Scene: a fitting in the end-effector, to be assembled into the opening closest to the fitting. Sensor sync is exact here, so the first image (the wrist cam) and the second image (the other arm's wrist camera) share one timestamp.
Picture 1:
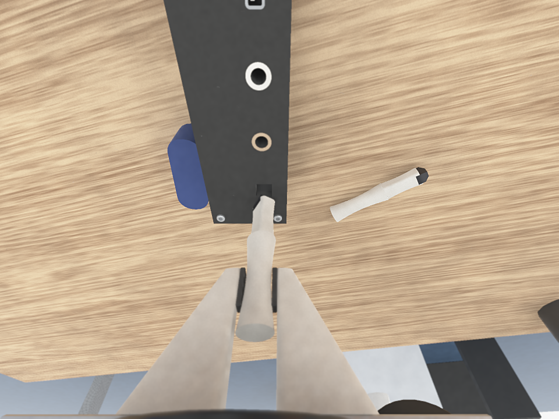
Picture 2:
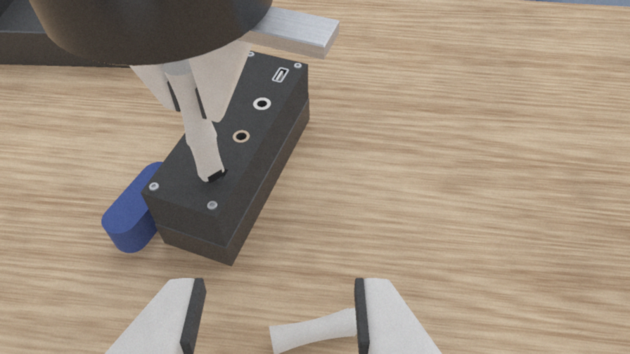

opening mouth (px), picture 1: (263, 190)
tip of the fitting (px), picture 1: (264, 199)
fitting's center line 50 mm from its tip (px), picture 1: (259, 269)
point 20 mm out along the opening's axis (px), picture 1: (262, 213)
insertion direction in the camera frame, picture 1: [0.00, -0.66, 0.76]
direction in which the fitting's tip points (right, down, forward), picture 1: [0.00, -0.66, 0.76]
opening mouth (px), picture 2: (217, 173)
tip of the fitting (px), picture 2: (212, 178)
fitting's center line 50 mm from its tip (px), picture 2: (194, 112)
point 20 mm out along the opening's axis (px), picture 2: (211, 149)
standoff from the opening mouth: 1.6 mm
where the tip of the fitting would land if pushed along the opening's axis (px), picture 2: (213, 180)
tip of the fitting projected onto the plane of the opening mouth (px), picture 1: (264, 197)
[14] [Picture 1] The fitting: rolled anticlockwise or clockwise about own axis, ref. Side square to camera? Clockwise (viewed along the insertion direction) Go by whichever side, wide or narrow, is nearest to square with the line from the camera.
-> clockwise
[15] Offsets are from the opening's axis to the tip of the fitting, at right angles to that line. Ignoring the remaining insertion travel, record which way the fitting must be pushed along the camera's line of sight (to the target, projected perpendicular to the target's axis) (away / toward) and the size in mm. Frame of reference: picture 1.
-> Toward, 5.0 mm
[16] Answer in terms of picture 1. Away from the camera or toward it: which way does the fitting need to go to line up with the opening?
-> toward
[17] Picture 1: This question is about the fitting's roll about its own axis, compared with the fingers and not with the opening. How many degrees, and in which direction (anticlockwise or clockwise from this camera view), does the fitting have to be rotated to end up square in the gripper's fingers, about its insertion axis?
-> 30°, anticlockwise
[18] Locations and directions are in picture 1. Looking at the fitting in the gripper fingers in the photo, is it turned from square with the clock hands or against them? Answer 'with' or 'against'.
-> with
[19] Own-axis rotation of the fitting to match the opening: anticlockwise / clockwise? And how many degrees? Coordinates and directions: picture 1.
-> anticlockwise, 30 degrees
